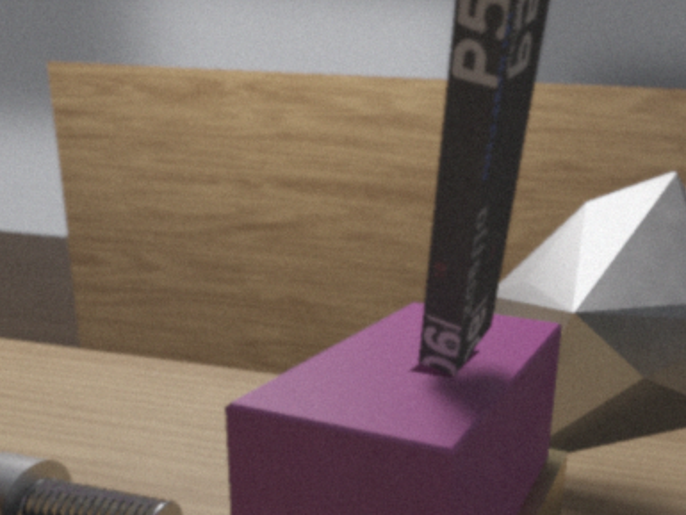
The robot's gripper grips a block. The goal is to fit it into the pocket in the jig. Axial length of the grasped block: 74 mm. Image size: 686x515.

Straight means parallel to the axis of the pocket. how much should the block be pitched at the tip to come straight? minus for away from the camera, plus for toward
+21°
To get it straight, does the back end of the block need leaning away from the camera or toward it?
Away from the camera
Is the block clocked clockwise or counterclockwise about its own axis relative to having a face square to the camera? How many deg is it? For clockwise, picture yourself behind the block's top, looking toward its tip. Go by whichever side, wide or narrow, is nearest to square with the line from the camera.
Clockwise, 20 degrees
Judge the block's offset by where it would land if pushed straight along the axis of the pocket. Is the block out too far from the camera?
No
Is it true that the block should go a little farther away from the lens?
Yes
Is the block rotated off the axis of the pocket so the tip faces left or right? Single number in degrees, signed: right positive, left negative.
-4
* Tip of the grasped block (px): [456, 344]
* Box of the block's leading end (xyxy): [417, 314, 491, 376]
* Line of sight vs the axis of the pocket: 71 degrees
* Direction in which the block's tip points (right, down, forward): [-0.11, 0.77, 0.63]
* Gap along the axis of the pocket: 4.4 mm
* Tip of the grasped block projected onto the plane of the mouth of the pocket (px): [454, 367]
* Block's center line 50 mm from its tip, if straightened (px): [473, 41]
